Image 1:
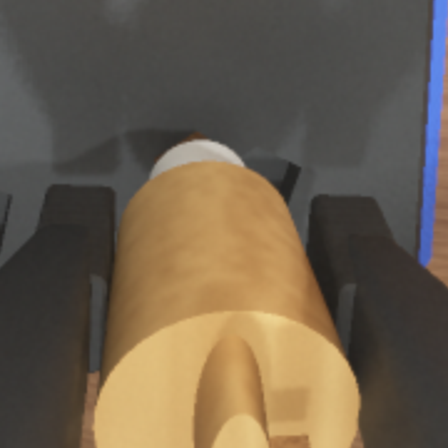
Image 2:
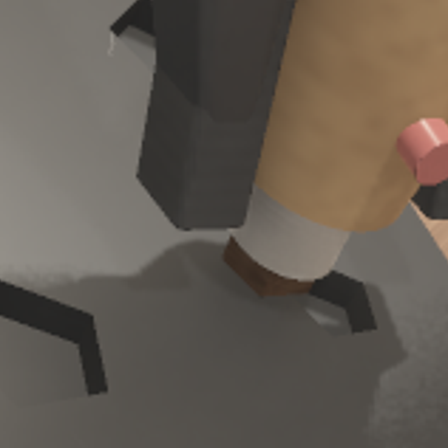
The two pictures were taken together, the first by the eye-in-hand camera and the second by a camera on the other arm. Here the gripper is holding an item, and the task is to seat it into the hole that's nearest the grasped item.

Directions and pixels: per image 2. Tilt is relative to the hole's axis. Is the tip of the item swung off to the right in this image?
Yes.
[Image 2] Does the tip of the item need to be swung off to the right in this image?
No.
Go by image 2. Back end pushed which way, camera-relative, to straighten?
Toward the camera.
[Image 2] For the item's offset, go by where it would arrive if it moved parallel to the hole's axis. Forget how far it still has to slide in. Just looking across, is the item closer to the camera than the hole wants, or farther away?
closer
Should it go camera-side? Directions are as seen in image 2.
No.
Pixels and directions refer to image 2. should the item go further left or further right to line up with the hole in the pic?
further right
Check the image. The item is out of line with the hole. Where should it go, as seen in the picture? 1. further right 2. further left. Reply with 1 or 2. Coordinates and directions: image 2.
1
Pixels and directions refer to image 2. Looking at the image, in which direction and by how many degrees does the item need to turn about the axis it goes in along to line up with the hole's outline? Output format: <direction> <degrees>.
counterclockwise 5.3
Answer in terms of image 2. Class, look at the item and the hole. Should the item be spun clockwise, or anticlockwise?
anticlockwise
